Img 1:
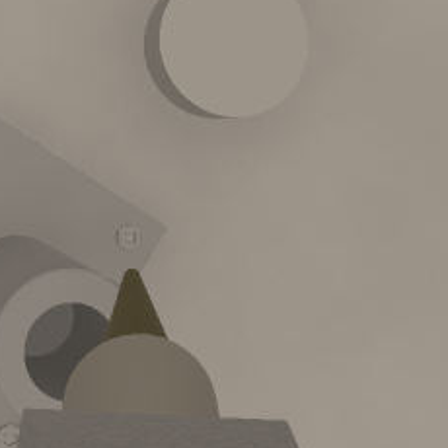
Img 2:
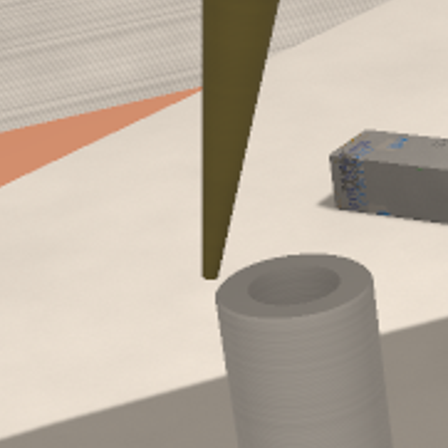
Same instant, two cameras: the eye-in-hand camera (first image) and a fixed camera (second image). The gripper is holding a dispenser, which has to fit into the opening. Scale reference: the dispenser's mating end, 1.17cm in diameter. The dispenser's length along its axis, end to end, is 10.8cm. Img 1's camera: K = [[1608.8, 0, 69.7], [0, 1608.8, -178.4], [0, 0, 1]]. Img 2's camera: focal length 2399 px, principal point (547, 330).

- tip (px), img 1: (131, 276)
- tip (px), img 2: (210, 276)

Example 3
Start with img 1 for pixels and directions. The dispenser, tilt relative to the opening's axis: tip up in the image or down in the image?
up

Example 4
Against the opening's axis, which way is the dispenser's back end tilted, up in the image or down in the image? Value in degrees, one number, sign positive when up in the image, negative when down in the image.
-12
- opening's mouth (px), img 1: (71, 352)
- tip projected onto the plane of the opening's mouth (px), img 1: (131, 276)
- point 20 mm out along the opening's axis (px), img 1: (91, 371)
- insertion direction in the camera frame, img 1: [-0.12, 0.20, 0.97]
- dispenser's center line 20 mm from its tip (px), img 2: (223, 150)
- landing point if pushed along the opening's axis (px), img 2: (210, 278)
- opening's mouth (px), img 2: (293, 285)

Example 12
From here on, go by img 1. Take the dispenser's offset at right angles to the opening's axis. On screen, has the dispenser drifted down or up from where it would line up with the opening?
Up

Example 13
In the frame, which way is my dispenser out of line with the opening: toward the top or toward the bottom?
top

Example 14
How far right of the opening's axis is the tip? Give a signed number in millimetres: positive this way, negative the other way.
8.5

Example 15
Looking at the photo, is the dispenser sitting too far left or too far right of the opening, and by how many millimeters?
Too far right, 8.5 mm

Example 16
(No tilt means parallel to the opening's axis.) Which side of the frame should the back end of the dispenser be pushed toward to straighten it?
Right

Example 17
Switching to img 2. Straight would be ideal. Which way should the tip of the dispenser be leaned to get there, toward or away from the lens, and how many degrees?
Toward the lens, 6°
